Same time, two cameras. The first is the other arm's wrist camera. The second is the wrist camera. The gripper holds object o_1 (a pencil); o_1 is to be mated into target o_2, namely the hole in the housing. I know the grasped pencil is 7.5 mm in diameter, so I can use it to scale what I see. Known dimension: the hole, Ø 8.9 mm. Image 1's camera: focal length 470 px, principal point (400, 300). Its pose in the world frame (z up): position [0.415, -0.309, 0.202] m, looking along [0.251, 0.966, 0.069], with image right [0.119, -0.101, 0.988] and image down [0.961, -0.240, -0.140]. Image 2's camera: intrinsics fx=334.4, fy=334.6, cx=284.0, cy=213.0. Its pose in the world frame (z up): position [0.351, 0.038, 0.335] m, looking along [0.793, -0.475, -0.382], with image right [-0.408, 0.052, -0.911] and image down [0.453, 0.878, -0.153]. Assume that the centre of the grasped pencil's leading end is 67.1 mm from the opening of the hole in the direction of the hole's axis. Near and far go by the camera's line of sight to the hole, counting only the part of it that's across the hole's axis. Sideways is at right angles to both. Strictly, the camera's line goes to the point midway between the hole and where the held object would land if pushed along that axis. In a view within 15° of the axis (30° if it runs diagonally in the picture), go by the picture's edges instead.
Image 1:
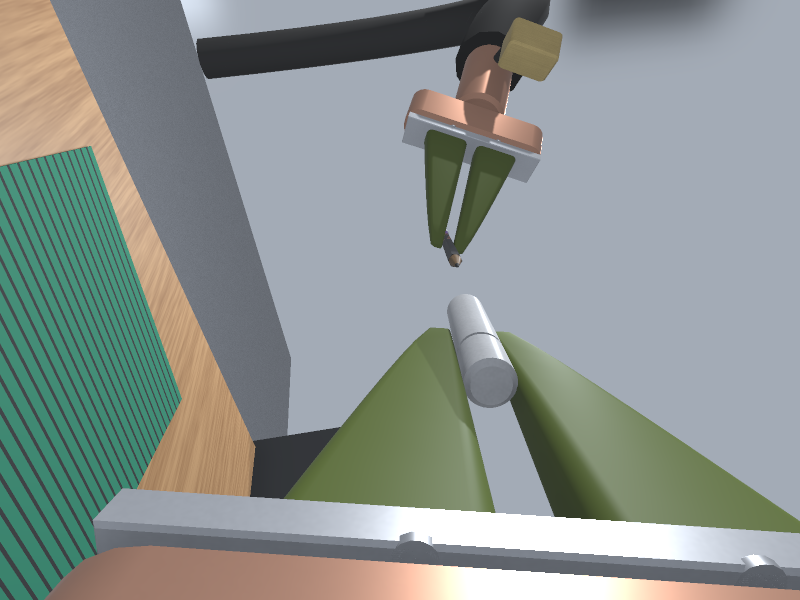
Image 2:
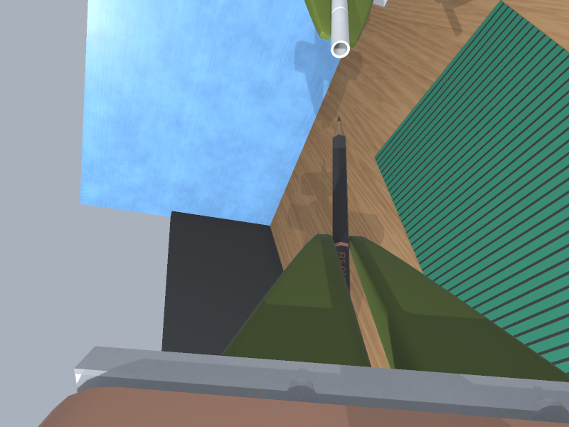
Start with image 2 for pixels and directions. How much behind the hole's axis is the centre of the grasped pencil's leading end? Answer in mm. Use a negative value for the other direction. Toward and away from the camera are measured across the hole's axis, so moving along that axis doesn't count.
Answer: -4

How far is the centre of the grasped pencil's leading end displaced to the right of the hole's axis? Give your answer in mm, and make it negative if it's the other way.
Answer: -2

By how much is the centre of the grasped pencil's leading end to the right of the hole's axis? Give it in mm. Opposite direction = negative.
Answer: -2
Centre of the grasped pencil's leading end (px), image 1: (457, 266)
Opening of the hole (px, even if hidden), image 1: (464, 311)
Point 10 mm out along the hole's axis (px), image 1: (462, 303)
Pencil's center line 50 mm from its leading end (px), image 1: (450, 250)
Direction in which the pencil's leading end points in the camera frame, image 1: [-0.04, 0.26, -0.97]
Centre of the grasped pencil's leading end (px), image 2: (338, 117)
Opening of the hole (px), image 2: (340, 49)
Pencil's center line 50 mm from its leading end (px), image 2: (340, 192)
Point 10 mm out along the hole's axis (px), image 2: (340, 58)
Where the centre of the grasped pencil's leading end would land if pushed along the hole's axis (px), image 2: (337, 44)
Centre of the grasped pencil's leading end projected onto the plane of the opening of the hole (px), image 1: (474, 304)
